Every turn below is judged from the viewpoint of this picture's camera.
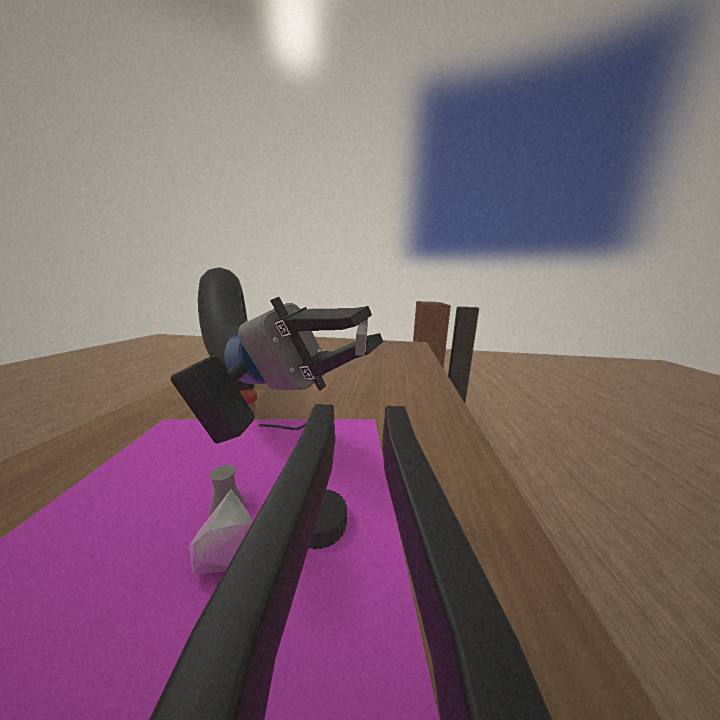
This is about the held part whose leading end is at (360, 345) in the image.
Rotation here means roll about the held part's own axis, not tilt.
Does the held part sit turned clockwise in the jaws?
Yes
